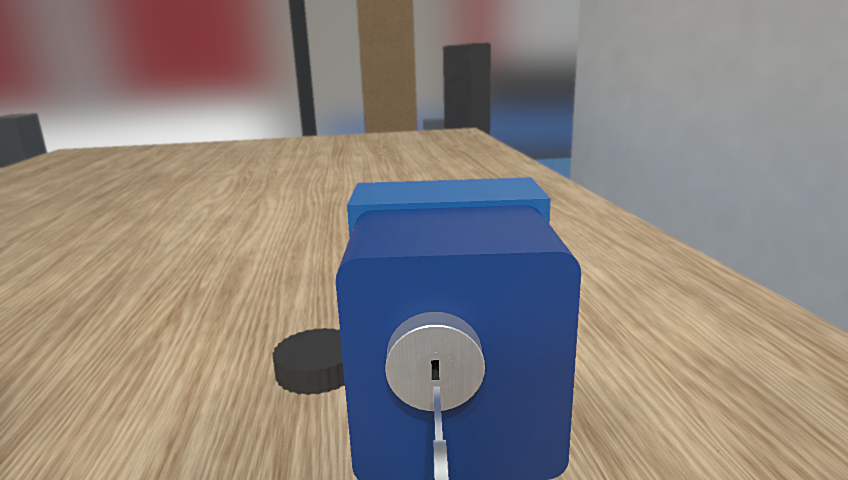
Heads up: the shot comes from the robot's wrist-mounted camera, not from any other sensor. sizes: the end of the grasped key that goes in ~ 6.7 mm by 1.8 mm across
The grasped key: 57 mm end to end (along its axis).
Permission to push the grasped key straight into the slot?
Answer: Yes. It's lined up and straight, so push it straight in.
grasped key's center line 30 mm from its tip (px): [439, 460]
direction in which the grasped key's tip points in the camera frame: [-0.01, -0.32, 0.95]
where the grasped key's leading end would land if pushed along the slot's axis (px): [435, 369]
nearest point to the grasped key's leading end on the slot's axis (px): [436, 390]
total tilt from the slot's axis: 0.3°
